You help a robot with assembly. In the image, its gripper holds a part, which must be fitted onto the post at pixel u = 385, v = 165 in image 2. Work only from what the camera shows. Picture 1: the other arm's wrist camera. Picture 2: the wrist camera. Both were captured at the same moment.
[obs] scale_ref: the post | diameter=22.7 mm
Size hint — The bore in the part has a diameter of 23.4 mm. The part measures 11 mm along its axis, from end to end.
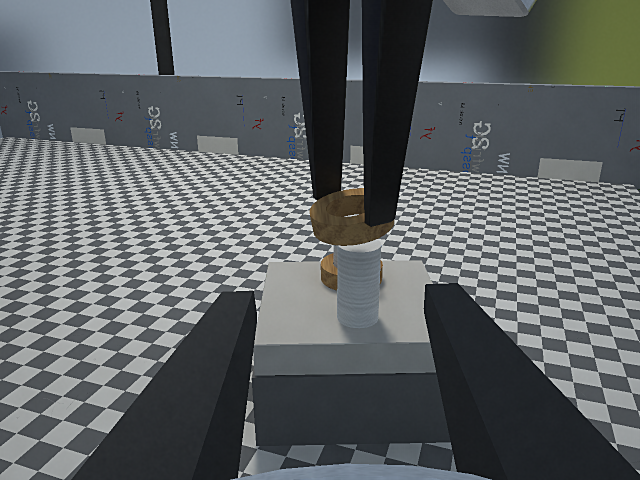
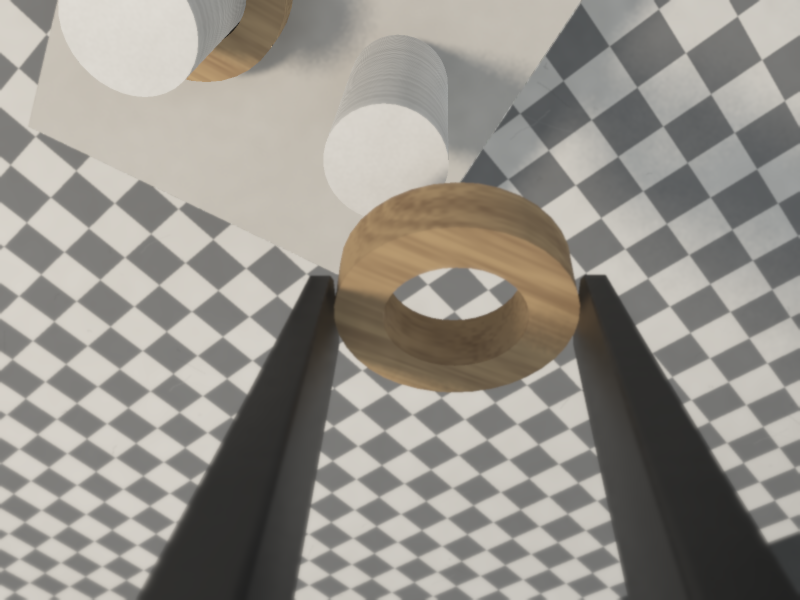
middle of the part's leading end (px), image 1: (353,225)
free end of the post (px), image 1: (359,243)
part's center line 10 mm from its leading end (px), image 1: (350,206)
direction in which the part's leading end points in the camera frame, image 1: [0.16, 0.88, 0.46]
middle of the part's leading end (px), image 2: (454,274)
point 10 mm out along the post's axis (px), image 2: (381,190)
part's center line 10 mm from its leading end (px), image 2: (455,317)
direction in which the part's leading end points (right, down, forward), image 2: [0.04, -0.73, 0.68]
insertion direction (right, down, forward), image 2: [0.05, -0.59, 0.81]
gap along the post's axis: 0.016 m
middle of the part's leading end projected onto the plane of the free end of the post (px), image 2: (453,226)
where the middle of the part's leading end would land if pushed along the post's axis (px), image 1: (353,257)

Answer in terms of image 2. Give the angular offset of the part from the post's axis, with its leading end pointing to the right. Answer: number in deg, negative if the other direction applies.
-1

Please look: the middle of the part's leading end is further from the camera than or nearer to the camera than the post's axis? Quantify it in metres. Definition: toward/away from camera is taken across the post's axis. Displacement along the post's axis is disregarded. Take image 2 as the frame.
0.012 m further

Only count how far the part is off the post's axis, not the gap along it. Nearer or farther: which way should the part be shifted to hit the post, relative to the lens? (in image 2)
Nearer

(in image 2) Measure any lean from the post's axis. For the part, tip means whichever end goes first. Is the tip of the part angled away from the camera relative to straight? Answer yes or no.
no

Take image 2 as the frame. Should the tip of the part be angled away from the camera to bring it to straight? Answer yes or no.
yes

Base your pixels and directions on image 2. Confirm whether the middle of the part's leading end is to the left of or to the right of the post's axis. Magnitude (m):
0.013 m right

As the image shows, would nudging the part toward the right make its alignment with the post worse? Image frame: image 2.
Yes
